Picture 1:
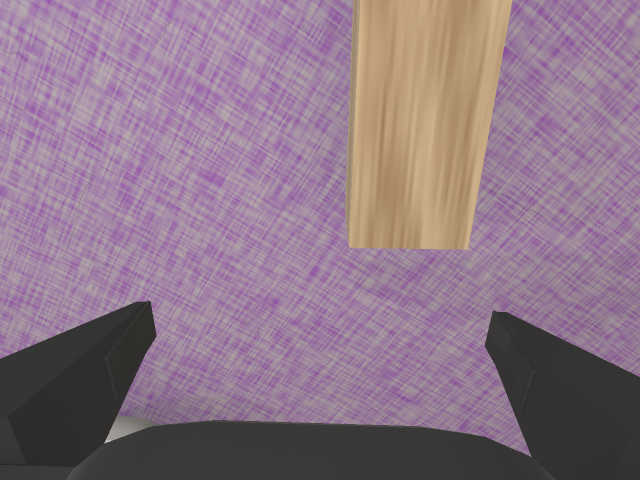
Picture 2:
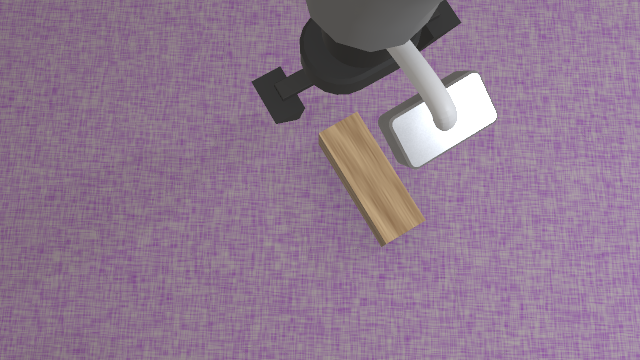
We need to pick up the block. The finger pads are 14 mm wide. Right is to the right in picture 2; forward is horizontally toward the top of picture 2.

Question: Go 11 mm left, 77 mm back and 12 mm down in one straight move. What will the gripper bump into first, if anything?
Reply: Nothing
